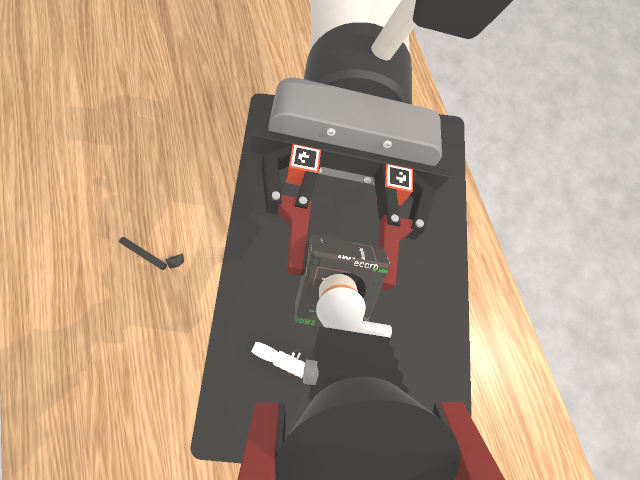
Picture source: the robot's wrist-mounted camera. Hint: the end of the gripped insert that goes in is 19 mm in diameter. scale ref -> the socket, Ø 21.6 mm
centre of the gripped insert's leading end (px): (337, 289)
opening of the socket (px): (345, 290)
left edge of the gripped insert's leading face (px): (319, 292)
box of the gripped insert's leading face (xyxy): [319, 274, 355, 305]
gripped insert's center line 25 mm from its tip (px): (342, 319)
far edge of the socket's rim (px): (347, 307)
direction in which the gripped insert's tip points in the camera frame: [-0.03, -0.39, 0.92]
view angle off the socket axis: 37°
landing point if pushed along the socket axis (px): (337, 286)
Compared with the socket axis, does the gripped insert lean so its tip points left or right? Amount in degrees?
1° left
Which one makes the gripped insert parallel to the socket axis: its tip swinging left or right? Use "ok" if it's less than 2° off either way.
ok
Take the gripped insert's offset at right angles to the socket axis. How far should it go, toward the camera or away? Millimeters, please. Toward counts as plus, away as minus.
-3.0 mm
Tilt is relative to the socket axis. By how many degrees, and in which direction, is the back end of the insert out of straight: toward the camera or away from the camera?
6°, toward the camera
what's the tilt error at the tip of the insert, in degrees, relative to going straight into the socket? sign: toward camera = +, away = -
-6°
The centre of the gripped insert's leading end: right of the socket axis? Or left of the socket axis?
left
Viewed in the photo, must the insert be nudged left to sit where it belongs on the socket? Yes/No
No
